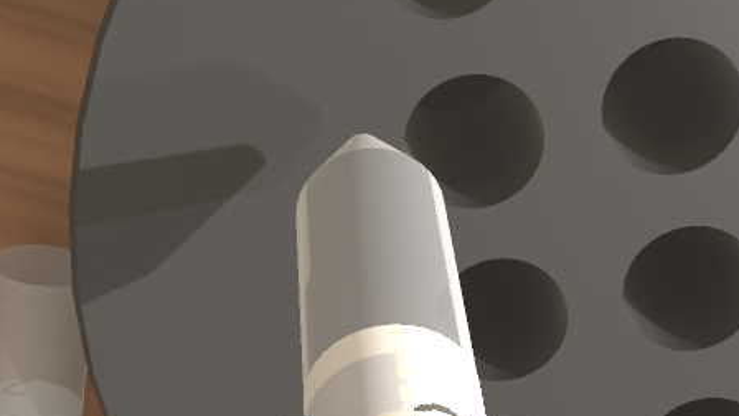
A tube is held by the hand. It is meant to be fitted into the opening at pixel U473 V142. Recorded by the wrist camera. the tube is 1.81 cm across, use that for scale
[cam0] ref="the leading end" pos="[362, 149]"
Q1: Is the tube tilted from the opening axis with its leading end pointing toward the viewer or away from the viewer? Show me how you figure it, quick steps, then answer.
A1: If it were straight, the tube would be seen about 18° from end-on
It's seen about 29° from end-on
Its rear end leans 29 - 18 = 11° away from the viewer, so its leading end points toward the viewer
Final answer: Toward
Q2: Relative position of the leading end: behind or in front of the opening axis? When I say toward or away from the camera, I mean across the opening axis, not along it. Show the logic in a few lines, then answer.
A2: Leading end at [362, 149], opening at [473, 142]
Gap along the axis ≈ 11.6 mm
Pushed straight in, it lands at [360, 123]
Its miss has a component of 40.1 px toward the viewer
Scale that way ≈ 7.01 px/mm
Offset = 40.1 / 7.01 = 5.7 mm
Final answer: In front
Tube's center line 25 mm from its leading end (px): [374, 251]
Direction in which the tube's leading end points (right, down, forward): [-0.01, -0.57, 0.82]
